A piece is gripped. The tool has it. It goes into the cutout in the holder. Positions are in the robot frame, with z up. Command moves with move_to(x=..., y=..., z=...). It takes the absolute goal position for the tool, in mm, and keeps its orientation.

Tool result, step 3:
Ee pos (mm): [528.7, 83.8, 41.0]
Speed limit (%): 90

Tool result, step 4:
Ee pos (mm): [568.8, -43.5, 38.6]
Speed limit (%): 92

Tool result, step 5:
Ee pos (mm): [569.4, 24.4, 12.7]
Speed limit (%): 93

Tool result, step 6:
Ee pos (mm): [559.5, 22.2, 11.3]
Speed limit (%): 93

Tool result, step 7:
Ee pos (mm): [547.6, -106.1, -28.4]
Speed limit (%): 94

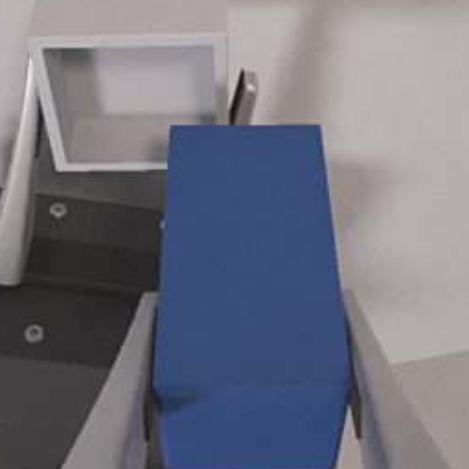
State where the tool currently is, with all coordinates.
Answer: [547.6, -106.1, -28.4]

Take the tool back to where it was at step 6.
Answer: move_to(x=559.5, y=22.2, z=11.3)
